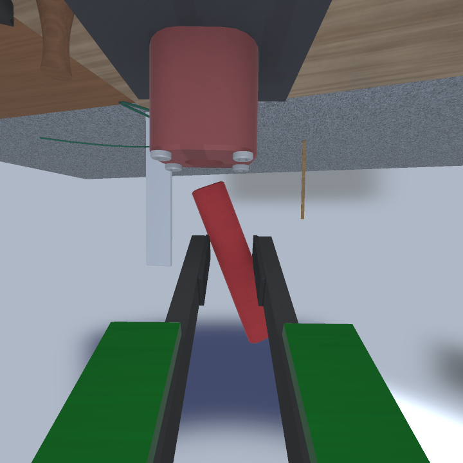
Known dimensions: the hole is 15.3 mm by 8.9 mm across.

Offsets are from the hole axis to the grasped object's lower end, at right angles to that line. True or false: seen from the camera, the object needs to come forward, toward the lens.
True

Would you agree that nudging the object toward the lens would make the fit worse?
No

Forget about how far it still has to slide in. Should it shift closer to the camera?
Yes

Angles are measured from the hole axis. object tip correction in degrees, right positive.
21

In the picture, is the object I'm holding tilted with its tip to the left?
Yes

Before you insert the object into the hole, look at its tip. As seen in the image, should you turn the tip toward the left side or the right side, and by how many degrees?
The right side, 21 degrees

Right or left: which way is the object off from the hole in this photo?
It's off to the right.
